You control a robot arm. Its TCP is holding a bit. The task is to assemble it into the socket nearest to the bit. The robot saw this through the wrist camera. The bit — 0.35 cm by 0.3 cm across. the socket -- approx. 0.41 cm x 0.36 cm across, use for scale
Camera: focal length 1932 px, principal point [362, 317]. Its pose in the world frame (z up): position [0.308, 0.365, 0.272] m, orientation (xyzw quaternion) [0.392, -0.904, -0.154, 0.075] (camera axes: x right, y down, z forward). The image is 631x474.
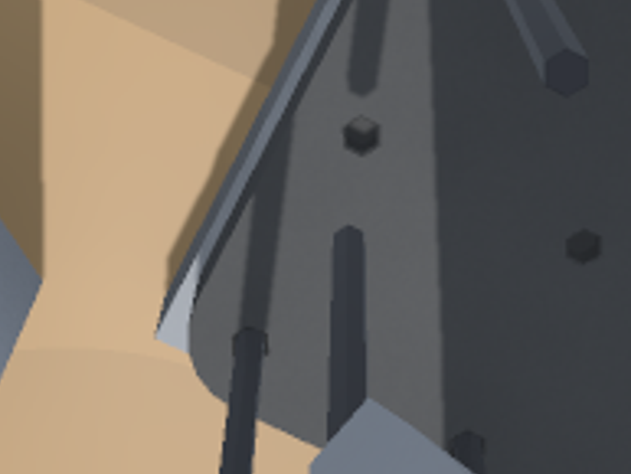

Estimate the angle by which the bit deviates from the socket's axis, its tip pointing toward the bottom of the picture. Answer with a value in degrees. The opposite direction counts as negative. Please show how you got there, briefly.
Tip at [349, 240]
30 mm back along its center line: [348, 353]
If it were straight, that would be at [352, 346]
The difference has a component of 7.0 px toward the bottom of the picture
At about 10.99 px/mm, that's 7.0 / 10.99 = 0.6 mm
Its rear end leans asin(0.6 / 30) = 1° that way, so its tip points toward the top of the picture
=> -1
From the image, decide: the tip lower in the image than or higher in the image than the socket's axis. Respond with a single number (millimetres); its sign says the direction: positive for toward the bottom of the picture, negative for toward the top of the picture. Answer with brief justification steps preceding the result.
Tip at [349, 240], socket at [361, 136]
Gap along the axis ≈ 26.4 mm
Pushed straight in, it lands at [347, 169]
Its miss has a component of 33.5 px toward the bottom of the picture
Scale that way ≈ 8.64 px/mm
Offset = 33.5 / 8.64 = 3.9 mm
=> +3.9
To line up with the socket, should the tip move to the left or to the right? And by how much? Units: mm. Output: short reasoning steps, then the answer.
Tip at [349, 240], socket at [361, 136]
Gap along the axis ≈ 26.4 mm
Pushed straight in, it lands at [347, 169]
Its miss has a component of 14.5 px to the left
Scale that way ≈ 8.91 px/mm
Offset = 14.5 / 8.91 = 1.6 mm
=> Right, 1.6 mm
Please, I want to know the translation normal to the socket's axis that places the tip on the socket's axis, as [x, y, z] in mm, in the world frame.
[1.7, -3.8, 0.0]
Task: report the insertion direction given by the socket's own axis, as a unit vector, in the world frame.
[0.00, 0.00, -1.00]
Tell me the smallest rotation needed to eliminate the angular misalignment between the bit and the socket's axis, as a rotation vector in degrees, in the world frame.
[1, 0, 0]
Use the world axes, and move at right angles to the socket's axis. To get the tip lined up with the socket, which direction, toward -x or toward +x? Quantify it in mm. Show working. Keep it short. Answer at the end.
Move to the right ≈ 1.6 mm, along [-0.68, -0.73, 0.00]
Move toward the bottom of the picture ≈ -3.9 mm, along [-0.73, 0.68, 0.00]
x: 1.6 × -0.68 + -3.9 × -0.73 = 1.8 mm
=> +x, 1.8 mm
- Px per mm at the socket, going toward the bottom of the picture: 8.7
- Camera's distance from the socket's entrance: 21.7 cm
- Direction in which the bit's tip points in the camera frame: [0.00, -0.36, 0.93]
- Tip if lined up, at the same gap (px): [365, 202]
